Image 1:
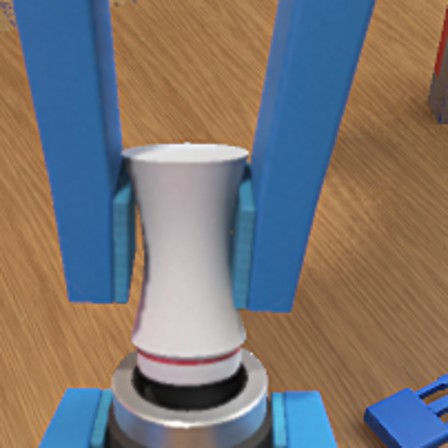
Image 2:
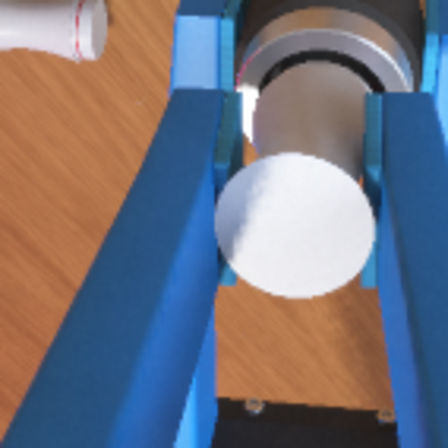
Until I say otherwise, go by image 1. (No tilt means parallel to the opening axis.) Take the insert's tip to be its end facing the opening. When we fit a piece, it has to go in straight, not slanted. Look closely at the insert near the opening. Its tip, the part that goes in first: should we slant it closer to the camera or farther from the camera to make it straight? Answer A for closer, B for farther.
B

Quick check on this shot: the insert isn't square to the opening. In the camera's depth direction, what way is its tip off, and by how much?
Toward the camera, 11.9°
